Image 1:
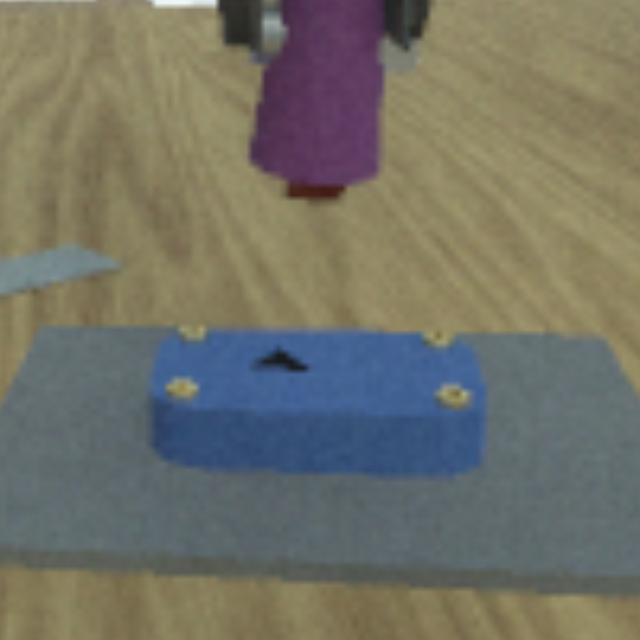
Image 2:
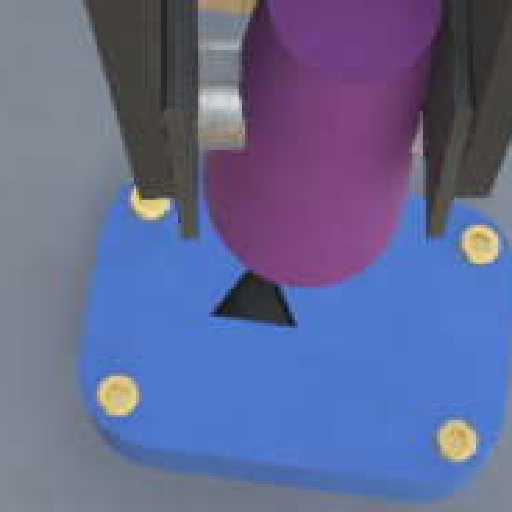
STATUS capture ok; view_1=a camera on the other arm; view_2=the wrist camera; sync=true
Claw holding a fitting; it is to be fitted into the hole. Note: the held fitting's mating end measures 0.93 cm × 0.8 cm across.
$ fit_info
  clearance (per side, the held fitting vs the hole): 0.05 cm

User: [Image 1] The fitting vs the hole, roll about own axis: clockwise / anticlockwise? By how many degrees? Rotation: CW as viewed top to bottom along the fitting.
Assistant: 9 degrees anticlockwise
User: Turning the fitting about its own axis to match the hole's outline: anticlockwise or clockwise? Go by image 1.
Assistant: clockwise
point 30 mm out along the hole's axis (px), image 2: [252, 188]
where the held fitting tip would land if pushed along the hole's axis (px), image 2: [296, 300]
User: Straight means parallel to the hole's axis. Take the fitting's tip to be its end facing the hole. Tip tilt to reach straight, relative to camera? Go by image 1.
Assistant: 4° toward the camera.
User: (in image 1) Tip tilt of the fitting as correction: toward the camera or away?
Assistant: As correction, the tip should be tilted 4° toward the camera.
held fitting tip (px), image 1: [310, 194]
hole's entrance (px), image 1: [278, 362]
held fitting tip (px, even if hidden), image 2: [299, 199]
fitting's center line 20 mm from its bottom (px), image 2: [320, 122]
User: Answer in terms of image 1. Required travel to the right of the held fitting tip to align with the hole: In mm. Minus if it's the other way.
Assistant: -5
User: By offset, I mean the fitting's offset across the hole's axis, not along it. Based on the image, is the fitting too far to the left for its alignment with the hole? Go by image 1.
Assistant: No
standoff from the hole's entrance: 28 mm
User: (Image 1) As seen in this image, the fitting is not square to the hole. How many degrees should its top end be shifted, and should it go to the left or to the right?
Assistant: 5 degrees, to the left
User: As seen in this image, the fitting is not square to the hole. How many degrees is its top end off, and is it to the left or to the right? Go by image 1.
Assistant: 5 degrees, to the right
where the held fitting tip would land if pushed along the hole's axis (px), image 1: [309, 362]
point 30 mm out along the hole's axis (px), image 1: [278, 183]
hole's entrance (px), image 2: [256, 297]
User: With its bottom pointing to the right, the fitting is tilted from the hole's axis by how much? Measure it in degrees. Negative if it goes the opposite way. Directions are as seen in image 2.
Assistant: -5
